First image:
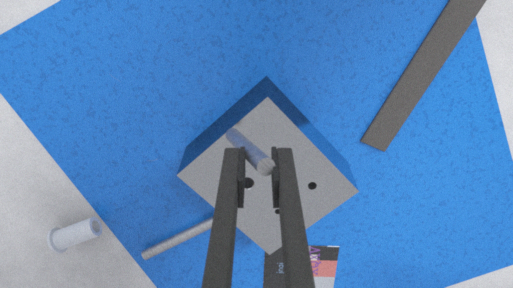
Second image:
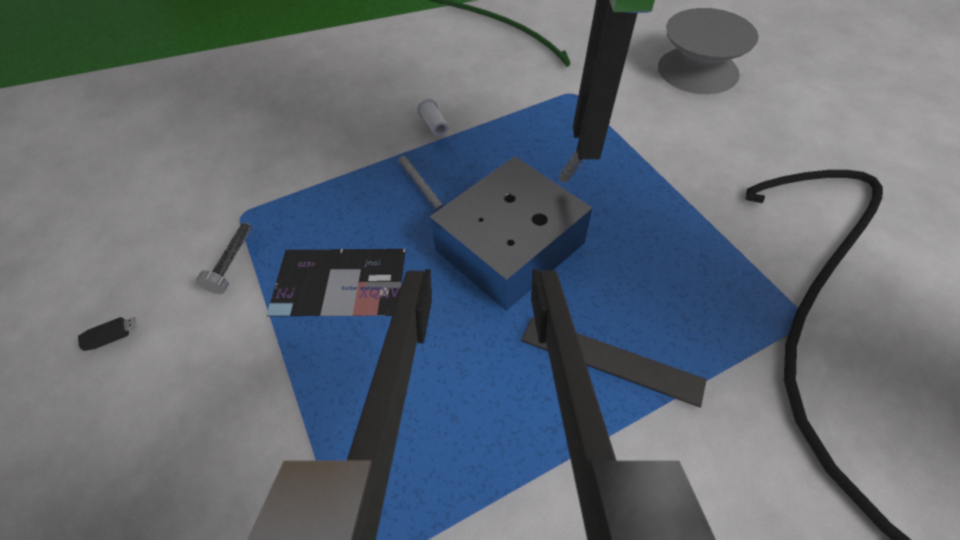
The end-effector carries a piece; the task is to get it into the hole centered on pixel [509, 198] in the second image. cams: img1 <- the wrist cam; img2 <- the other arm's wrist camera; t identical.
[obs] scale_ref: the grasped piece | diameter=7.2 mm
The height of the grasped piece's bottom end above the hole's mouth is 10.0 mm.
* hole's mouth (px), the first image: (247, 183)
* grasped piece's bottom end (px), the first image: (232, 134)
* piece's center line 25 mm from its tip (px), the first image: (243, 145)
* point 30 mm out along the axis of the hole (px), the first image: (245, 214)
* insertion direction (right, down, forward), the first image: [0.00, -0.45, 0.89]
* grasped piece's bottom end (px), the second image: (564, 177)
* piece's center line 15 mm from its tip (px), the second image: (572, 165)
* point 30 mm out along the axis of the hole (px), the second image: (510, 164)
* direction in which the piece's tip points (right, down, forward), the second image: [-0.20, 0.33, 0.92]
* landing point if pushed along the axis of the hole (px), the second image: (562, 188)
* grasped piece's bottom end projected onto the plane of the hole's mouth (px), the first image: (233, 126)

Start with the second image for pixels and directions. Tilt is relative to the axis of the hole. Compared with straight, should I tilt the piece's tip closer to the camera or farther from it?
Closer to the camera.

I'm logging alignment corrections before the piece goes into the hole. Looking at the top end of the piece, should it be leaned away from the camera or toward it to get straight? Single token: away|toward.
away

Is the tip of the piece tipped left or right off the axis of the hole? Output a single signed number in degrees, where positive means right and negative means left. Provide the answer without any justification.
-14.9

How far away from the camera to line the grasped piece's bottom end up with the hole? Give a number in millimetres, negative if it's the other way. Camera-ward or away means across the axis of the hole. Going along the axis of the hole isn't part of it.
-11.8

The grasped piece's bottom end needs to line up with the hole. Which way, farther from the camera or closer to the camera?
closer

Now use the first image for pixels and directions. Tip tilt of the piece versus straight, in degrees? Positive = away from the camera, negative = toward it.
+14.6°
